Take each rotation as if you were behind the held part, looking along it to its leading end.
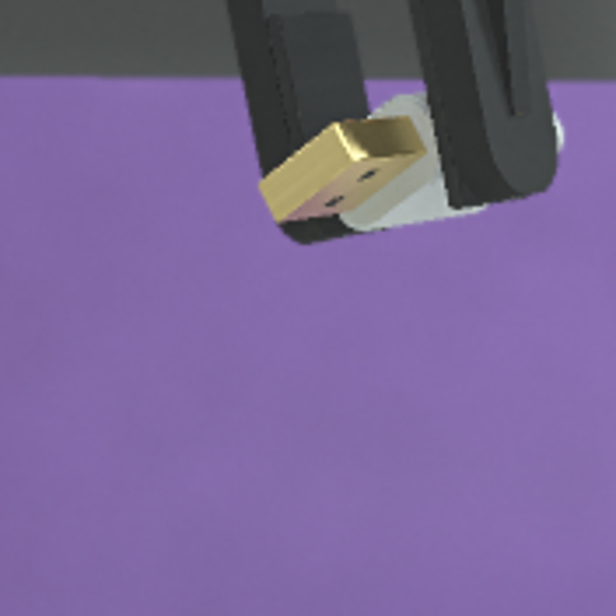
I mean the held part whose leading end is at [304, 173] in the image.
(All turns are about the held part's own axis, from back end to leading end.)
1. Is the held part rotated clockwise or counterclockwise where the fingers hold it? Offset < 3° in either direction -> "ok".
clockwise
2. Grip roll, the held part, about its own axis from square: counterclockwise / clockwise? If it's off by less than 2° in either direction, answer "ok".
clockwise
